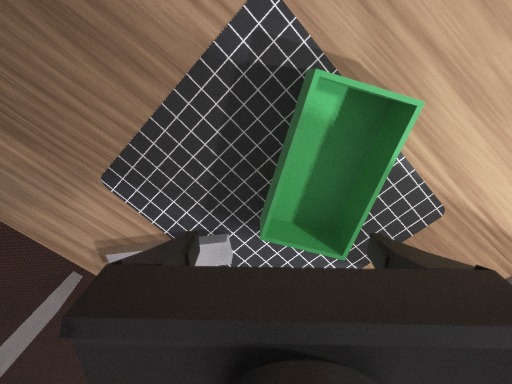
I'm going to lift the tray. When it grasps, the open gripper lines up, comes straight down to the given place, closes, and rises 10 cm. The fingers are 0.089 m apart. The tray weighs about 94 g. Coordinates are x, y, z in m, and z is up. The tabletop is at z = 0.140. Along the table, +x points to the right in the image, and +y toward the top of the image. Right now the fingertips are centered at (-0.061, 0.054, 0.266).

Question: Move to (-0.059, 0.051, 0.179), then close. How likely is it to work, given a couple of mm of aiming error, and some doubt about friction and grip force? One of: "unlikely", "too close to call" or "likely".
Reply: too close to call

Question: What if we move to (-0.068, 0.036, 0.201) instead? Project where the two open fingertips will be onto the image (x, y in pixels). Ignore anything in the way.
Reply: (211, 212) and (325, 213)

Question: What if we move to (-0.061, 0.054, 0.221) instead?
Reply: (214, 203) and (344, 204)

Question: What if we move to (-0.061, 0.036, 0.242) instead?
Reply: (210, 243) and (349, 245)

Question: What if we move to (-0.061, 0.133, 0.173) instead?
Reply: (218, 78) and (340, 77)
